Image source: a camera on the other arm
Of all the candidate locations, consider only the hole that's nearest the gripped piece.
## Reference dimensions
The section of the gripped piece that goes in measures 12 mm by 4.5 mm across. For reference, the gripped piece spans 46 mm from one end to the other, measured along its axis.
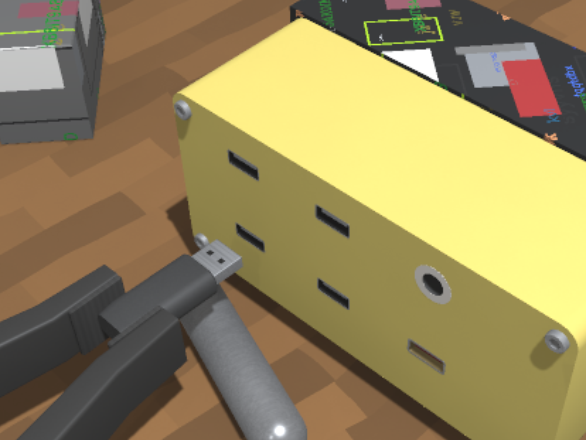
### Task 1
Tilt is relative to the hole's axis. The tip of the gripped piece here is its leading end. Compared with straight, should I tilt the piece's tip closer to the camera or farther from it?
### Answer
Farther from the camera.
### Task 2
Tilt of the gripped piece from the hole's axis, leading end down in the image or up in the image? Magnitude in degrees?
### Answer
1.8° down
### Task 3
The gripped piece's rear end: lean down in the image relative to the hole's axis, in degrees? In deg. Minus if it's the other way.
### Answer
-1.8
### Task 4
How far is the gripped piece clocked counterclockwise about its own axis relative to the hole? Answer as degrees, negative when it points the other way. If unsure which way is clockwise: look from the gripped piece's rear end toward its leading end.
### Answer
1.7
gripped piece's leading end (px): (230,252)
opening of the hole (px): (250,237)
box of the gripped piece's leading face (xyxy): [217, 238, 243, 266]
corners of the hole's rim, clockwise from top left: (236,223), (263,241), (264,252), (237,233)
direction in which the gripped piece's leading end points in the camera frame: [0.71, -0.52, 0.46]
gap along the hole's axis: 8.9 mm
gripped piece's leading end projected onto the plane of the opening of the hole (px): (250,237)
